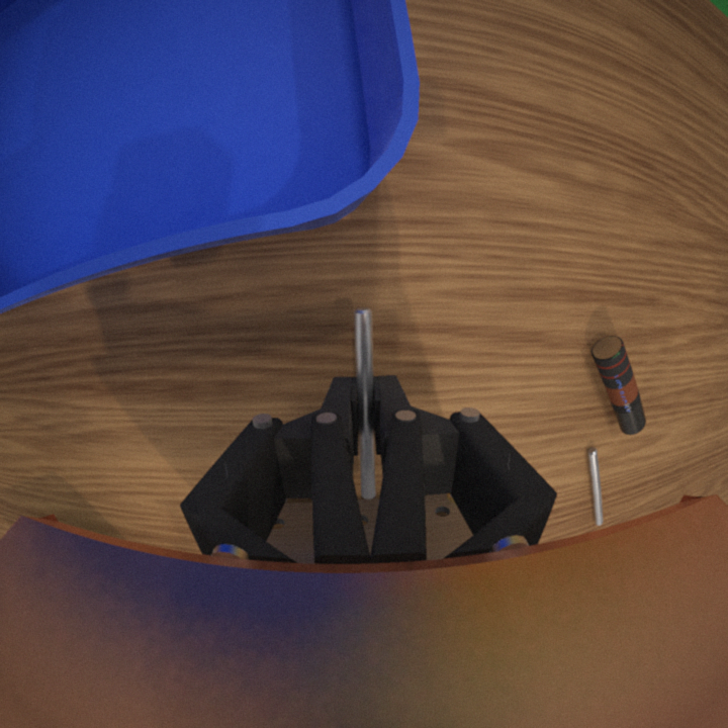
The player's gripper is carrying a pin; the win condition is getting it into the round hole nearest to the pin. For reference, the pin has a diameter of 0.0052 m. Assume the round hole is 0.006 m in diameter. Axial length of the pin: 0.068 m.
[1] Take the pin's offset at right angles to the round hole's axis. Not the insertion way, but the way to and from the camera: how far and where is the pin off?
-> 1 mm too far from the camera
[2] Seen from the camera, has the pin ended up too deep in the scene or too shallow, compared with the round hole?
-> Too deep
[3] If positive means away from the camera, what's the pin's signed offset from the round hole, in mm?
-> +1 mm
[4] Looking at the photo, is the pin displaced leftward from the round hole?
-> No
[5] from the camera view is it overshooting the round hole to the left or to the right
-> to the right
